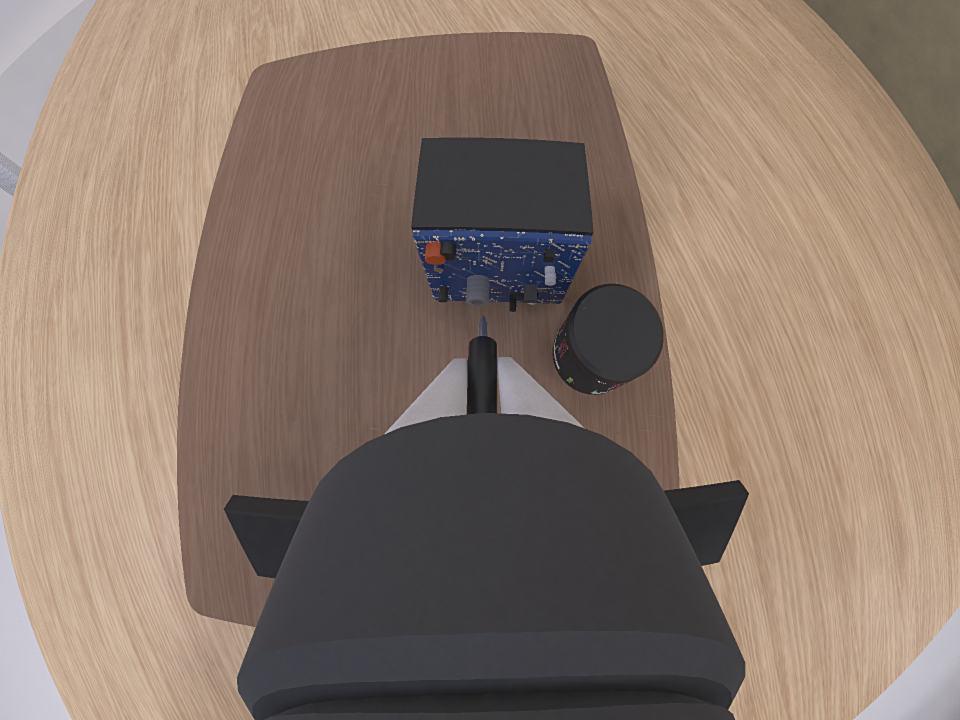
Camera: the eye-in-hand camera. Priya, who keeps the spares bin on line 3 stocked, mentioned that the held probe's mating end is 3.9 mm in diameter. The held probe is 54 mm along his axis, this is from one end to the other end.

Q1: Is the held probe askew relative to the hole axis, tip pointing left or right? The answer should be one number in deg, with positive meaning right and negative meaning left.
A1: 0

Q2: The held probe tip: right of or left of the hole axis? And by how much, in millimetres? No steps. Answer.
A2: Right, 2.8 mm

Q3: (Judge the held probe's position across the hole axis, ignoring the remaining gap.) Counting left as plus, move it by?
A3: 2.8 mm

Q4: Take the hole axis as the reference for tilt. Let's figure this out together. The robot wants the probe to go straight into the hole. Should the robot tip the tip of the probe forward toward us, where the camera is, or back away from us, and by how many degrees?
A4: Forward toward us, 25 degrees.

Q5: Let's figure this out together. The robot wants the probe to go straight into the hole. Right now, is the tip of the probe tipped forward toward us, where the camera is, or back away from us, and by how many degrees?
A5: Back away from us, 25 degrees.

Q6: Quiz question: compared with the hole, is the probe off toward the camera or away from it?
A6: Toward it

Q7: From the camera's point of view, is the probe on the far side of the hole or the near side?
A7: The near side

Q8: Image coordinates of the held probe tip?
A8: (483, 315)

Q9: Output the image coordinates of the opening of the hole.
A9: (477, 302)

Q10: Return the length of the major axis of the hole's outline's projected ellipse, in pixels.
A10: 13 px

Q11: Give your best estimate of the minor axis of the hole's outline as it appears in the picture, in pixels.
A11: 4 px

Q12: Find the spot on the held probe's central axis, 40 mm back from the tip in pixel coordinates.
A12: (481, 392)

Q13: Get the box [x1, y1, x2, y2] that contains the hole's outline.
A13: [470, 300, 484, 304]

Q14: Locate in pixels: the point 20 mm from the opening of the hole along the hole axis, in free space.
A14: (476, 346)

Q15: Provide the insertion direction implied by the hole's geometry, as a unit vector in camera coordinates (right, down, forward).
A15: [0.03, -0.98, 0.21]

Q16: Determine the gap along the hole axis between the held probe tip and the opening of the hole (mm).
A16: 6.7 mm

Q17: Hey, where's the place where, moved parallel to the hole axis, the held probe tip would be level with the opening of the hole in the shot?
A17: (483, 300)

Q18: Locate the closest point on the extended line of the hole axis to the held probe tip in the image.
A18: (477, 316)

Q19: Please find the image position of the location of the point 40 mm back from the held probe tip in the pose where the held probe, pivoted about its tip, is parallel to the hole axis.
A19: (480, 407)
